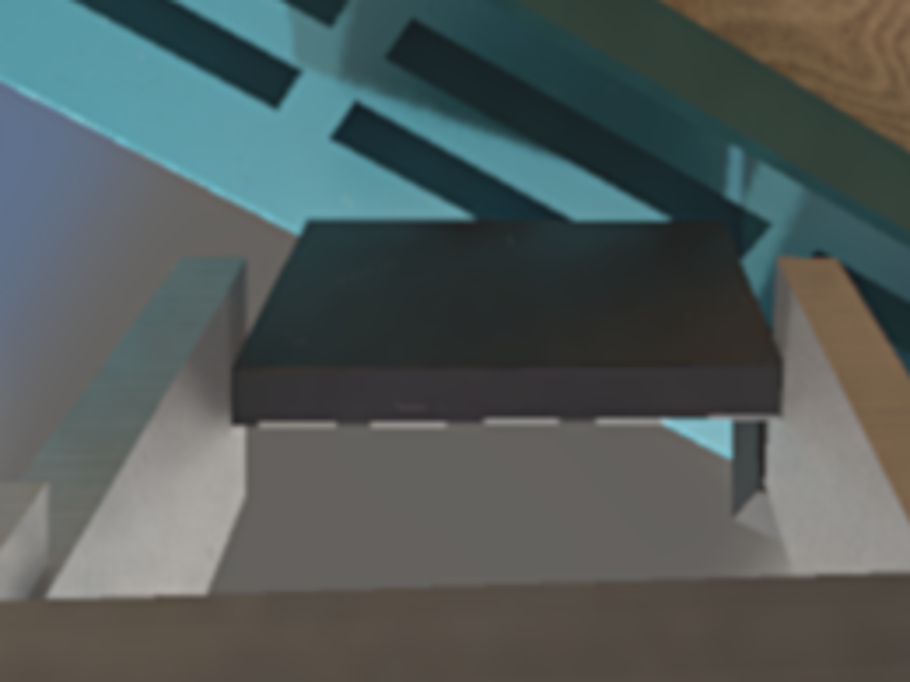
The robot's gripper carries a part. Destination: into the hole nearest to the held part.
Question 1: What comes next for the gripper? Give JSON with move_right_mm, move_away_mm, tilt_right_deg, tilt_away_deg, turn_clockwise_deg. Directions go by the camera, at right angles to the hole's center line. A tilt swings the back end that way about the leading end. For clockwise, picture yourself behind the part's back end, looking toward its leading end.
{"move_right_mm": 0.2, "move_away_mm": -0.6, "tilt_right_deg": -3, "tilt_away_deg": 20, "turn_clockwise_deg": 31}
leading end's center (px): (519, 241)
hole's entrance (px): (526, 219)
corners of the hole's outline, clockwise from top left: (355, 99), (712, 295), (682, 330), (328, 138)
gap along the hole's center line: 4 mm
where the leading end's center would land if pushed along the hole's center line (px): (523, 222)
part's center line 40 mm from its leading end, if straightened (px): (466, 484)
